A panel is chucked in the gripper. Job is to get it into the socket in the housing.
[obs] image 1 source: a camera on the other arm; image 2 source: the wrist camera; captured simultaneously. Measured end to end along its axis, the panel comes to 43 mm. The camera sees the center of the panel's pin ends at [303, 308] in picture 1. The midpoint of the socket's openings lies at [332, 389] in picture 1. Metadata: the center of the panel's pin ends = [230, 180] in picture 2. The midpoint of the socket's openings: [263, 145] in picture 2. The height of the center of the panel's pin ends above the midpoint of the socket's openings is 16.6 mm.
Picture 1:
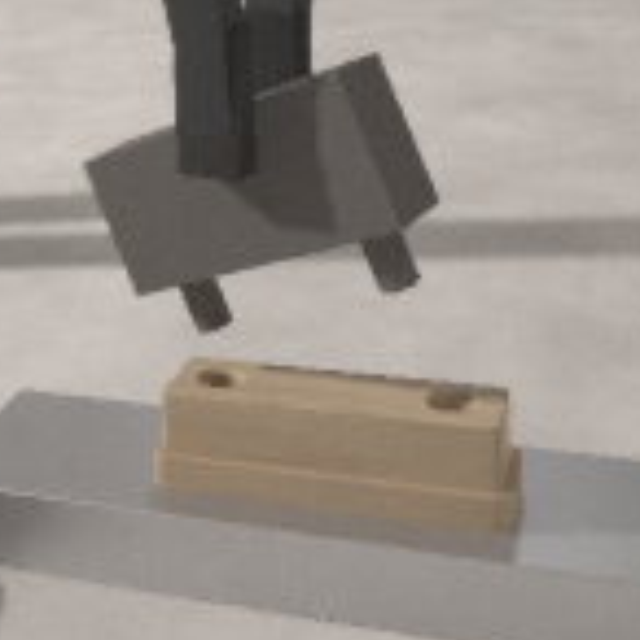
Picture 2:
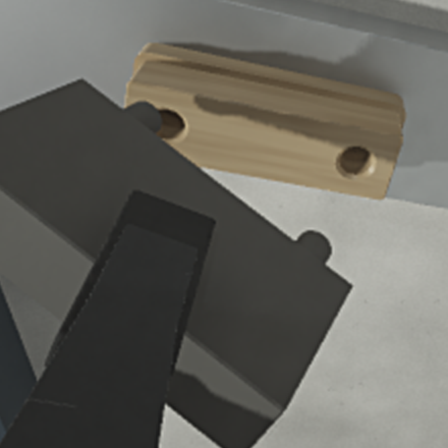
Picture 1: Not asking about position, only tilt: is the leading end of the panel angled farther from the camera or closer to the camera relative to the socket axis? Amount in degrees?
closer, 6 deg
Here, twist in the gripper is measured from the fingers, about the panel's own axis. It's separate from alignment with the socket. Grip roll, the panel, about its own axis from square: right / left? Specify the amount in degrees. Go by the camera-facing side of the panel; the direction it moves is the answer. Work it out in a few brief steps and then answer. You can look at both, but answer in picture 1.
Across its leading end, its midline runs from [202, 330] to [418, 283]
Square in the fingers, that would run from [197, 334] to [423, 279]
So it's rolled about 4° left
=> left, 4 deg
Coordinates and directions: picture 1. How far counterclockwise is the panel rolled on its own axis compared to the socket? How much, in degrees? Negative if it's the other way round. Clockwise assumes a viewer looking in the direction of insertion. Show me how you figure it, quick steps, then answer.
Across its leading end, its midline runs from [202, 330] to [418, 283]
Matched to the socket, that would run from [185, 344] to [431, 269]
So it's rolled about 17° clockwise
=> -17
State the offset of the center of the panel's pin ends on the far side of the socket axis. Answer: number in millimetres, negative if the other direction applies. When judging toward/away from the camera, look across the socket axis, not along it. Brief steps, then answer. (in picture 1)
Picture 1: leading end at [303, 308], socket at [332, 389]
Picture 2: leading end at [230, 180], socket at [263, 145]
Let g be the gap along the axis, d the offset away from picture 1's camera, and s the offset to the right in picture 1
s ≈ -5.3 mm
In picture 1 it looks 15.7 mm out along the axis: 0.92 g + 0.39 d = 15.7
In picture 2 it looks 8.9 mm out along the axis: 0.52 g - 0.83 d - 0.2 s = 8.9
Solving: g = 16.6 mm, d = 1.0 mm
=> 1.0
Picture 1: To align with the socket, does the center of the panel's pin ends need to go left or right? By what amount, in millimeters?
right, 5.3 mm
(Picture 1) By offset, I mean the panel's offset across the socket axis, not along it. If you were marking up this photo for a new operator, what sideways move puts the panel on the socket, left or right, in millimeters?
Right, 5.3 mm
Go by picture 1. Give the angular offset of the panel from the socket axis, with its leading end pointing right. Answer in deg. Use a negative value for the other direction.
21
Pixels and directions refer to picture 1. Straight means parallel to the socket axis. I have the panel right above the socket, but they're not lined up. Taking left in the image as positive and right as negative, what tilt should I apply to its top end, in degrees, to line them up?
-21°
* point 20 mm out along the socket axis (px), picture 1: [330, 293]
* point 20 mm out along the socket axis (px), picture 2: [253, 192]
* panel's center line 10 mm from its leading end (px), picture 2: [205, 201]
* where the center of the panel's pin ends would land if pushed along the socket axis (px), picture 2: [241, 142]
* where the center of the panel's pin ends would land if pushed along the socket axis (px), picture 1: [305, 387]
